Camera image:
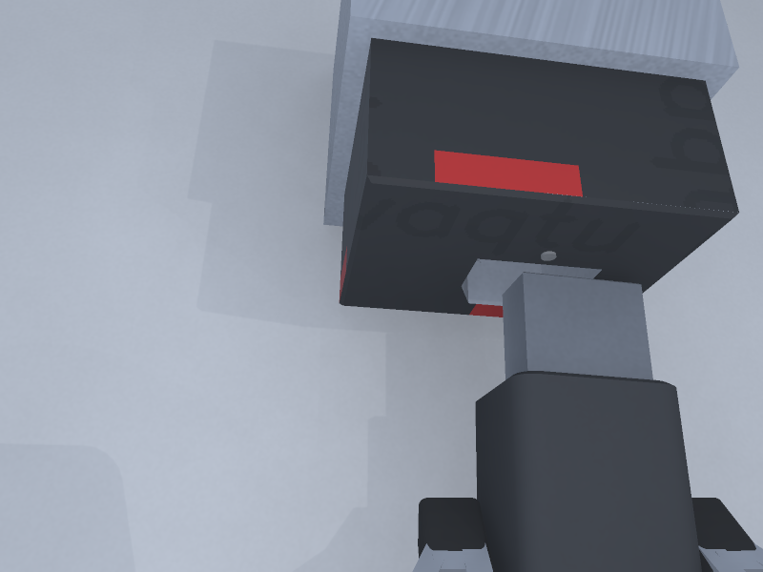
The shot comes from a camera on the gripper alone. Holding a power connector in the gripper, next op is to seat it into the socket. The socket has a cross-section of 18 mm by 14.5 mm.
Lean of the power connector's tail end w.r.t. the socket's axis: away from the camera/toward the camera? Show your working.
If it were straight, the power connector would be seen about 66° from end-on
It's seen about 68° from end-on
Its tail end leans 68 - 66 = 2° away from the camera, so its tip points toward the camera
Answer: Away
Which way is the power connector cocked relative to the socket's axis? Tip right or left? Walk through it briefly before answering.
Tip at (561, 295)
30 mm back along its center line: (577, 505)
If it were straight, that would be at (585, 504)
The difference has a component of 7.7 px left
At about 7.93 px/mm, that's 7.7 / 7.93 = 1.0 mm
Its tail end leans asin(1.0 / 30) = 2° that way, so its tip points right
Answer: Right
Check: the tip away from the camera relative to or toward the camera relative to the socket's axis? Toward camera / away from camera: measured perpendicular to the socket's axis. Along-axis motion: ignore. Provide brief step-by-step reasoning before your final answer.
Tip at (561, 295), socket at (522, 286)
Gap along the axis ≈ 0.6 mm
Pushed straight in, it lands at (561, 291)
Its miss has a component of 8.5 px away from the camera
Scale that way ≈ 2.82 px/mm
Offset = 8.5 / 2.82 = 3.0 mm
Answer: Away
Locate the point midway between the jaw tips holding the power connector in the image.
(567, 523)
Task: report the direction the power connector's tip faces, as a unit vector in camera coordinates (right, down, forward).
[0.03, -0.92, 0.38]
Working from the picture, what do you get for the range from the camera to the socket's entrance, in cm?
9.9 cm
